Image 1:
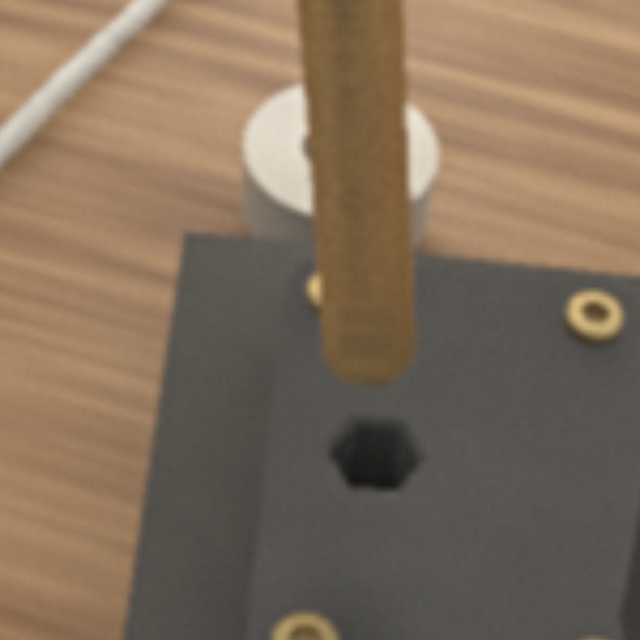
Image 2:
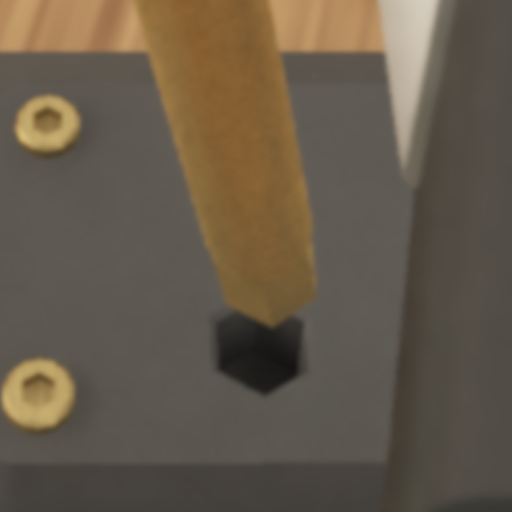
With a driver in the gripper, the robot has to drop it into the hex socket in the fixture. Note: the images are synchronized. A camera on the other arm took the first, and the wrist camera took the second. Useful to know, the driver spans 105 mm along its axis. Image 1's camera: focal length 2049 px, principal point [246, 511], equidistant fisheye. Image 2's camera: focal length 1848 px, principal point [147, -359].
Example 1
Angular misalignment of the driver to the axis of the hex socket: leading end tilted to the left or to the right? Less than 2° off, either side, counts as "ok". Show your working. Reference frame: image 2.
Leading end at [270, 277]
30 mm back along its center line: [229, 111]
If it were straight, that would be at [295, 63]
The difference has a component of 59.0 px to the left
At about 13.98 px/mm, that's 59.0 / 13.98 = 4.2 mm
Its top leans asin(4.2 / 30) = 8° that way, so its leading end points to the right
Final answer: right
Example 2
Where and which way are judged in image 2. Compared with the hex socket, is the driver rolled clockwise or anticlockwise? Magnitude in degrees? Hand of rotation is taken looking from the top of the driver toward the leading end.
0°
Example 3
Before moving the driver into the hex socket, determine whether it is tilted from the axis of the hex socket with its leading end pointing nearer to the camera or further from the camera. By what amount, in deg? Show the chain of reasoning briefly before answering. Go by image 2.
If it were straight, the driver would be seen about 30° from end-on
It's seen about 22° from end-on
Its top leans 30 - 22 = 8° nearer to the camera, so its leading end points further from the camera
Final answer: further, 8°
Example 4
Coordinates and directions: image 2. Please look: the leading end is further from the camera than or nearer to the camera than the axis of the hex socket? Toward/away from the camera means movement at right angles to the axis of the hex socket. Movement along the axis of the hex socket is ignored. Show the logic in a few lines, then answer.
Image 2: leading end at [270, 277], hex socket at [262, 343]
Image 1: leading end at [369, 361], hex socket at [375, 453]
Let g be the gap along the axis, d the offset away from image 2's camera, and s the offset to the right in image 2
s ≈ 0.0 mm
In image 2 it looks 5.1 mm out along the axis: 0.47 g + 0.88 d = 5.1
In image 1 it looks 8.5 mm out along the axis: 0.59 g - 0.09 d - 0.8 s = 8.5
Solving: g = 14.1 mm, d = -1.8 mm
Final answer: nearer
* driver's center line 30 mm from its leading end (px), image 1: [355, 96]
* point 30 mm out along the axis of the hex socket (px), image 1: [402, 253]
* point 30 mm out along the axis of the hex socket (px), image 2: [284, 153]
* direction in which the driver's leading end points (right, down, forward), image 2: [0.15, 0.65, 0.75]
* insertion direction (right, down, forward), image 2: [-0.02, 0.75, 0.66]
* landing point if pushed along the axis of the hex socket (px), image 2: [260, 361]
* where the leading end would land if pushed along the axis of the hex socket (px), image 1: [358, 450]
